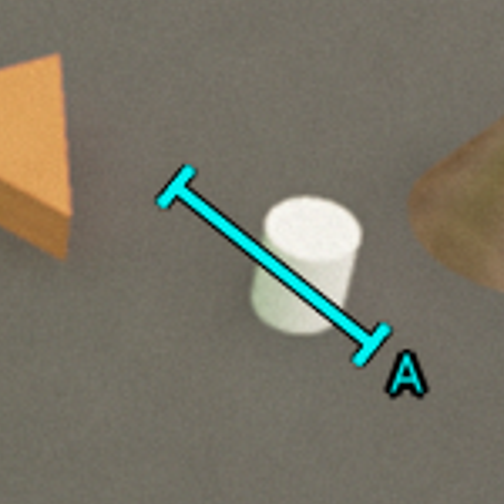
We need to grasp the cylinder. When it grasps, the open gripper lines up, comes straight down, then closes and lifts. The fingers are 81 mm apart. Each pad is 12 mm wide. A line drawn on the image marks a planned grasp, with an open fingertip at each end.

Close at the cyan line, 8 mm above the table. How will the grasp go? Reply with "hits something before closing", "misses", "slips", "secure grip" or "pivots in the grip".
secure grip
